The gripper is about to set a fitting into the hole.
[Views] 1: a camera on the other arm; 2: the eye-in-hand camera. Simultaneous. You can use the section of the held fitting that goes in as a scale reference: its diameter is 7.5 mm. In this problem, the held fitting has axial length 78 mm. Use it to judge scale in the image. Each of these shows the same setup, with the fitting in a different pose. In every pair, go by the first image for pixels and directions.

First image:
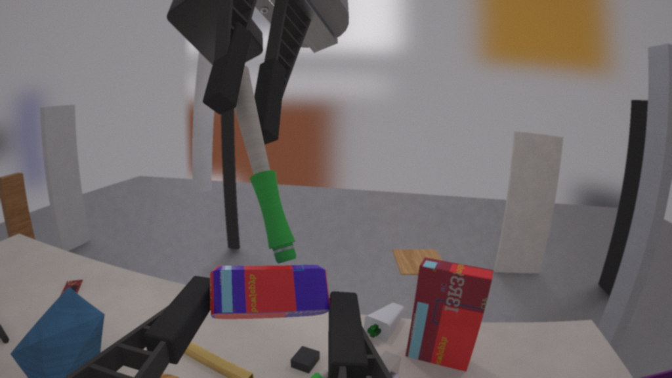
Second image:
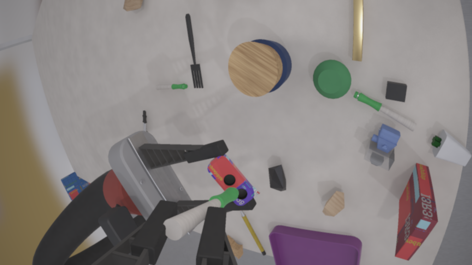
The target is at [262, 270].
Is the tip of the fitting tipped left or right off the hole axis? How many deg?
13° right
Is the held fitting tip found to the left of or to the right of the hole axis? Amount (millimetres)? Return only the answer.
9 mm right
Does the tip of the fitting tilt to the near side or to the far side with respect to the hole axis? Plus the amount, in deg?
15° to the far side
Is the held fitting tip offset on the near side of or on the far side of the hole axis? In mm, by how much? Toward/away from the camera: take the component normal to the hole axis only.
2 mm to the near side

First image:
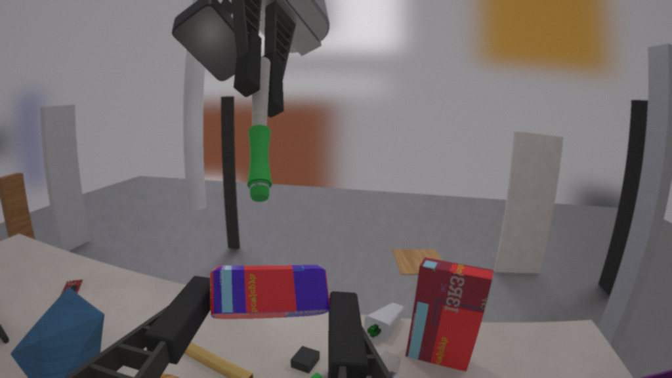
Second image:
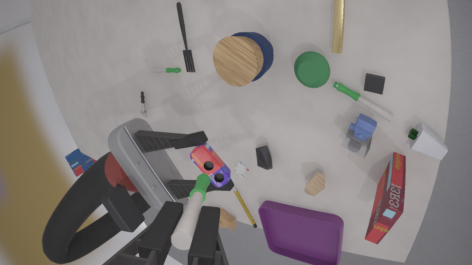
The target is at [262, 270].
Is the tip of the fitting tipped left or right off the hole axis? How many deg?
0°
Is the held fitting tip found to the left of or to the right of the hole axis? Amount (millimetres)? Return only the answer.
0 mm
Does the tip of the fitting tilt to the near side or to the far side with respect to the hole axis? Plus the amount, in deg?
0°
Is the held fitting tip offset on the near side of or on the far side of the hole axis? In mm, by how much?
0 mm

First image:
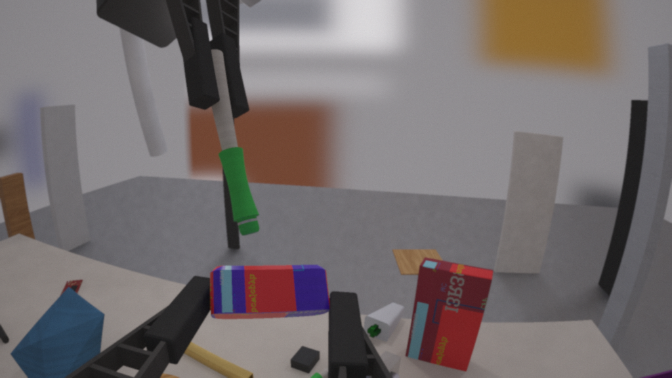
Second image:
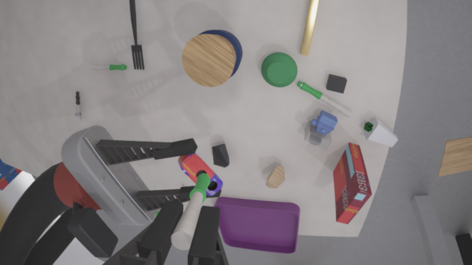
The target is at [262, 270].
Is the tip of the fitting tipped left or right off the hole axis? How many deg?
14° right
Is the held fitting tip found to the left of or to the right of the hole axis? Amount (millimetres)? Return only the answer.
4 mm left
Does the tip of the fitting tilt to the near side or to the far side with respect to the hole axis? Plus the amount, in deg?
17° to the far side
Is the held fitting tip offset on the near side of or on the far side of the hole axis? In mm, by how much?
1 mm to the far side

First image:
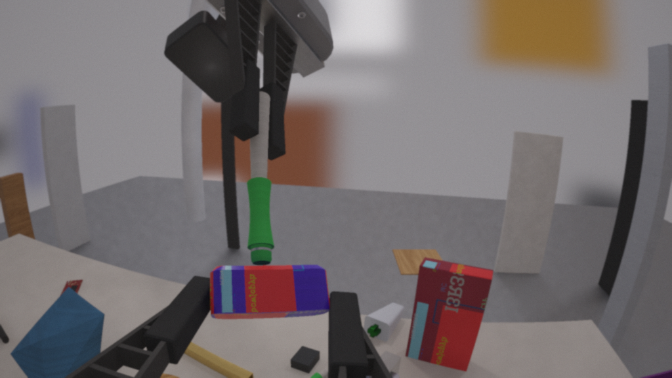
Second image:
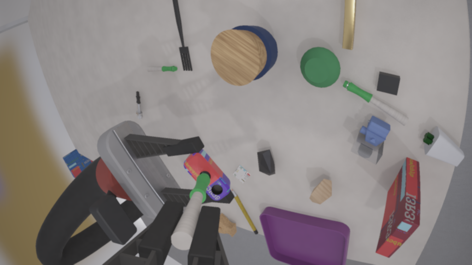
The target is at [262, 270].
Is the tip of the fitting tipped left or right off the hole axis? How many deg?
0°
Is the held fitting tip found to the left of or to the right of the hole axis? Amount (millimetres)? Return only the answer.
0 mm
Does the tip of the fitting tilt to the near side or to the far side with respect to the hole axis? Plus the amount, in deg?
0°
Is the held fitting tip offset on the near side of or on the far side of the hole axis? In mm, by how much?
0 mm

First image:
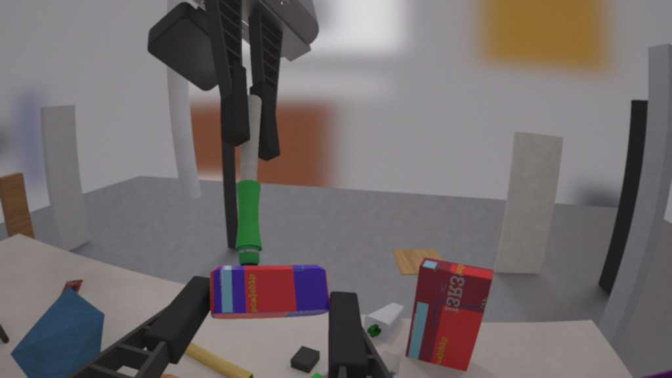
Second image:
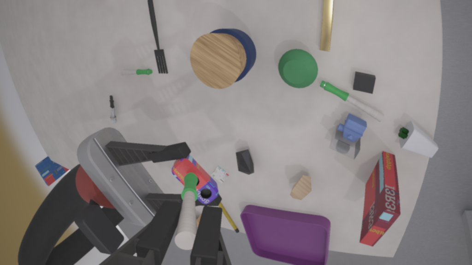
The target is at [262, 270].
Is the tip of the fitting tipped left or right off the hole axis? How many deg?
0°
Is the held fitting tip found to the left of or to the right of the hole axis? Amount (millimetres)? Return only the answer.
5 mm left
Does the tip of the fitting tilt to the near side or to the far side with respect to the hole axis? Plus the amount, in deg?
1° to the near side
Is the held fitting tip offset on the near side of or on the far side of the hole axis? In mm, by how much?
1 mm to the far side
